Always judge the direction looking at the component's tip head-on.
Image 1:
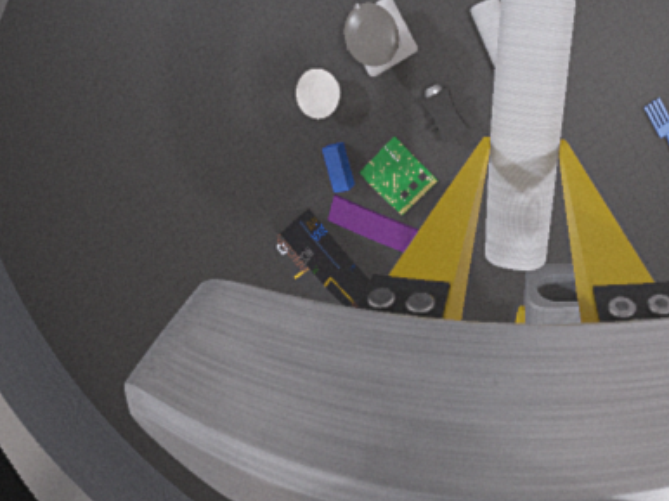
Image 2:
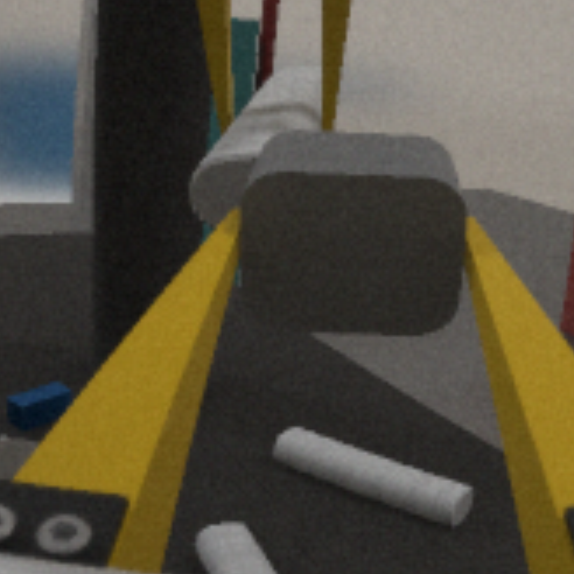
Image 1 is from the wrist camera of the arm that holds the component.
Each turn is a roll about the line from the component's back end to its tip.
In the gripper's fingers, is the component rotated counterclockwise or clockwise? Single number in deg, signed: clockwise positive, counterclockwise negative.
-9

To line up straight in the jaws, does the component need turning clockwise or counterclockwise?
clockwise
